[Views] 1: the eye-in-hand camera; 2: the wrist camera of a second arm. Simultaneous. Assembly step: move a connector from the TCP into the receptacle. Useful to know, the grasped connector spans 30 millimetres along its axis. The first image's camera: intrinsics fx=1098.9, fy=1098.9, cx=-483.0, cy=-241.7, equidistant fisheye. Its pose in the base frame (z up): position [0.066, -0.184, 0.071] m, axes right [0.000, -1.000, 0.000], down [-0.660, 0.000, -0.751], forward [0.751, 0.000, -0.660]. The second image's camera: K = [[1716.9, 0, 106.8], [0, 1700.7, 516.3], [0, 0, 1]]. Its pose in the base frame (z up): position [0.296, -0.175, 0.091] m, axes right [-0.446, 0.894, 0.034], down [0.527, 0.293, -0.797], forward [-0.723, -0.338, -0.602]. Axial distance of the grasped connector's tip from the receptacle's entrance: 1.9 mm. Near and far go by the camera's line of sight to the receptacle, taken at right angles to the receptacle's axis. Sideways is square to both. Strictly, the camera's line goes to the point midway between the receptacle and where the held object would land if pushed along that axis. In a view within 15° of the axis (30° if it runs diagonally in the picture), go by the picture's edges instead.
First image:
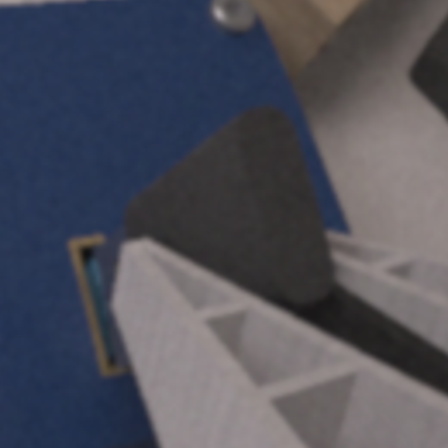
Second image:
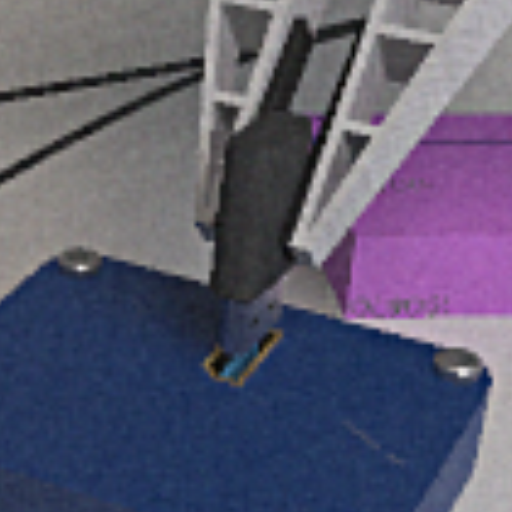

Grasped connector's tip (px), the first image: (122, 305)
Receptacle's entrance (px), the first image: (112, 302)
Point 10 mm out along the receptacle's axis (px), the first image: (154, 264)
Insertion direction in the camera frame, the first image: [0.00, 0.75, 0.66]
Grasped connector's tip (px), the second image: (245, 337)
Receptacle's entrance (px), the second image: (240, 352)
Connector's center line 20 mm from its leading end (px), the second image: (261, 203)
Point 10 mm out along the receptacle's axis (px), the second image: (246, 291)
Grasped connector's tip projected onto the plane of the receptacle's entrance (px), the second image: (244, 349)
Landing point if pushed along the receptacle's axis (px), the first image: (114, 312)
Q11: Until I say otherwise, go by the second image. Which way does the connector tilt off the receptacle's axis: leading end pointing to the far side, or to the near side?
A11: Near side
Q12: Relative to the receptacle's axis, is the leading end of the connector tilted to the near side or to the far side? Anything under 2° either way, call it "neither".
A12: Near side
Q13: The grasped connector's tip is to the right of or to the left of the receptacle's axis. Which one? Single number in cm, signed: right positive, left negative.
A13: 0.04
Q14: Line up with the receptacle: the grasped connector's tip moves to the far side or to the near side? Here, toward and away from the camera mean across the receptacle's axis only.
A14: Near side
